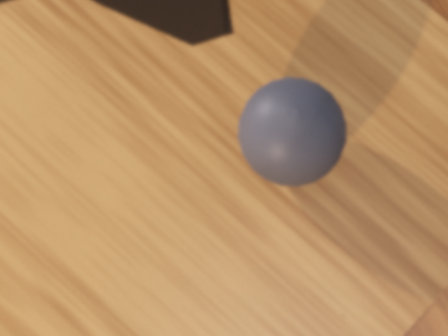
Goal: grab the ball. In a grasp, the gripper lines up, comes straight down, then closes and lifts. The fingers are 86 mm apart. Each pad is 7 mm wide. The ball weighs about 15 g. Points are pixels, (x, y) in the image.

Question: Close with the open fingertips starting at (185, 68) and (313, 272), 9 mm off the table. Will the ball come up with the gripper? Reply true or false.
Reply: false
